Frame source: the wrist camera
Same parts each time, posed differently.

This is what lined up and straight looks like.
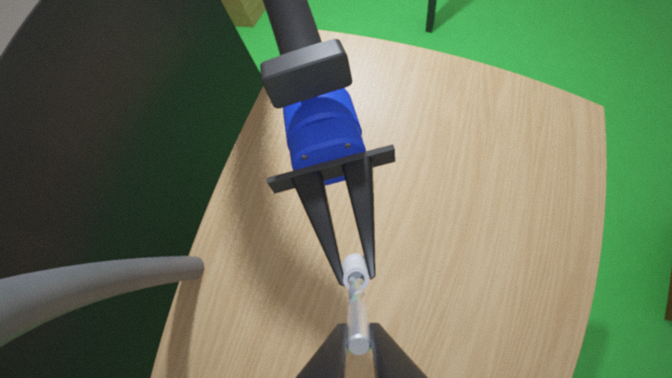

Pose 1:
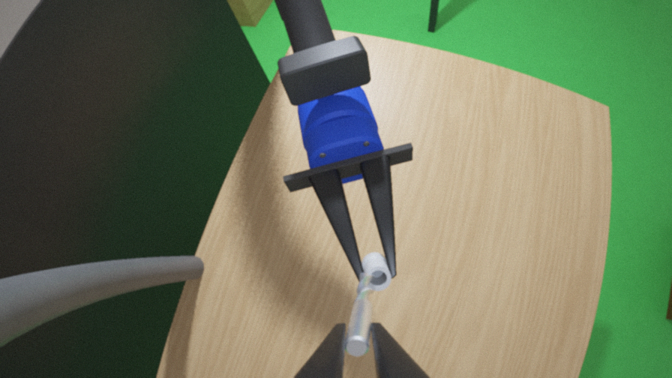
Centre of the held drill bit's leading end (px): (367, 276)
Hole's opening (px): (378, 278)

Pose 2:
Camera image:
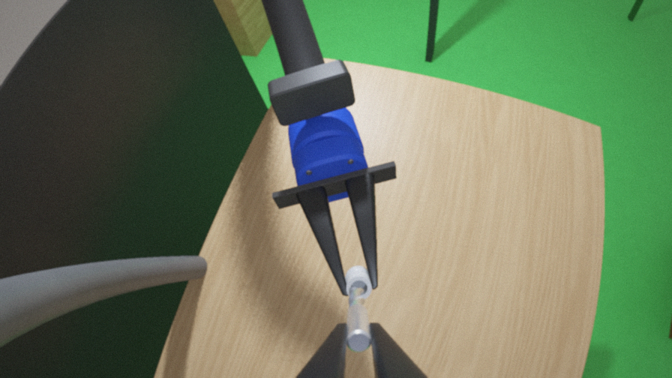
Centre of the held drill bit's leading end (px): (356, 290)
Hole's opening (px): (359, 288)

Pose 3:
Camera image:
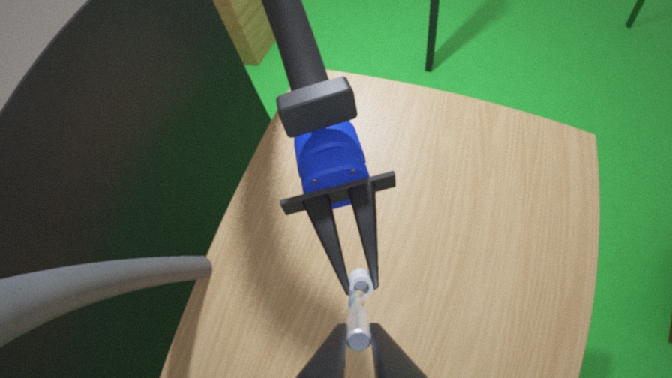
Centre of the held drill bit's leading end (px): (356, 293)
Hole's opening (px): (361, 288)

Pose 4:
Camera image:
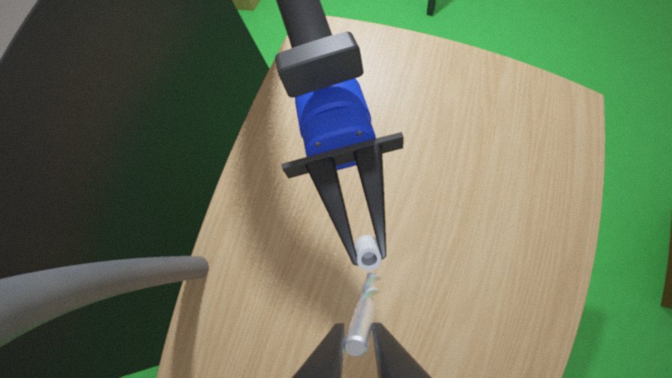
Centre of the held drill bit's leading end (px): (374, 276)
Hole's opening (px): (369, 259)
